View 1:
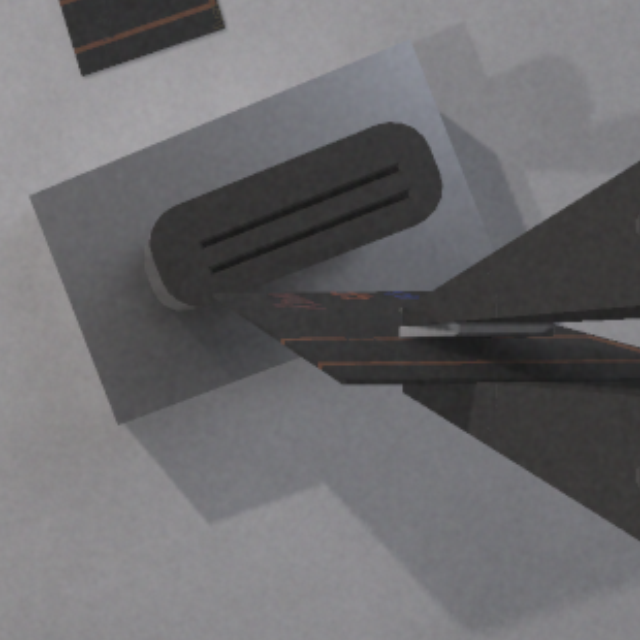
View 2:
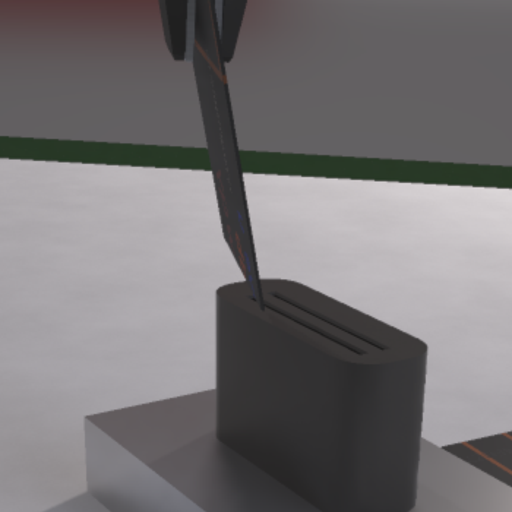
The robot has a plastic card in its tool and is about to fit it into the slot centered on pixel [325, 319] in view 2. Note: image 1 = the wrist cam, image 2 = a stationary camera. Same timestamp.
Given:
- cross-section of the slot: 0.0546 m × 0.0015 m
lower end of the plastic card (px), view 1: x=321, y=293
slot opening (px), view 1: x=299, y=207
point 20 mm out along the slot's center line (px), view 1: x=320, y=193
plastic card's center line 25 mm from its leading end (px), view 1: x=362, y=309
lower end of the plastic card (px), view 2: x=243, y=271
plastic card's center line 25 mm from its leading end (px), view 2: x=227, y=182
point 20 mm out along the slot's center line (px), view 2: x=328, y=249
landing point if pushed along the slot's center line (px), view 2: x=242, y=324
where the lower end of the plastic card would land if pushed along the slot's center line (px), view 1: x=306, y=296
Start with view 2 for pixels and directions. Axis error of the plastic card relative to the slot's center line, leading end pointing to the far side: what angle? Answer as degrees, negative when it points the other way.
7
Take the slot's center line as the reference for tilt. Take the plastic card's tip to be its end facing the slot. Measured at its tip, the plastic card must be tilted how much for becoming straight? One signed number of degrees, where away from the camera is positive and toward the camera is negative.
-7°
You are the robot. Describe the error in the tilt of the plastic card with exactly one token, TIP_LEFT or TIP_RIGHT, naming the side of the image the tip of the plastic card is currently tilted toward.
TIP_RIGHT
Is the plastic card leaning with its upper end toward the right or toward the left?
Its upper end is leaning toward the left.
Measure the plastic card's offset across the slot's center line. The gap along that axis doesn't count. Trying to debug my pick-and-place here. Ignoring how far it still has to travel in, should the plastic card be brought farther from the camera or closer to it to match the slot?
Farther
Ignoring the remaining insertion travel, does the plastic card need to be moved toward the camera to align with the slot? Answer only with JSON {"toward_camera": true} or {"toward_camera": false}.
{"toward_camera": false}
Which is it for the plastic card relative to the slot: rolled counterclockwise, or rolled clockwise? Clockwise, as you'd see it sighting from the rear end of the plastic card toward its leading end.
clockwise
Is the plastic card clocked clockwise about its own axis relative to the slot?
yes
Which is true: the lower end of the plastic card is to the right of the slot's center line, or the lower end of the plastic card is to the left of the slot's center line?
left
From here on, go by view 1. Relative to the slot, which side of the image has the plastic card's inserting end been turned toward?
Left
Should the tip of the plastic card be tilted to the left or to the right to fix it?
The tip should be tilted to the right.
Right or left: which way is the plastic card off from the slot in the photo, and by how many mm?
Right, 2 mm
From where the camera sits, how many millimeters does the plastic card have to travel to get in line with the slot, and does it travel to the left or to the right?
2 mm, to the left
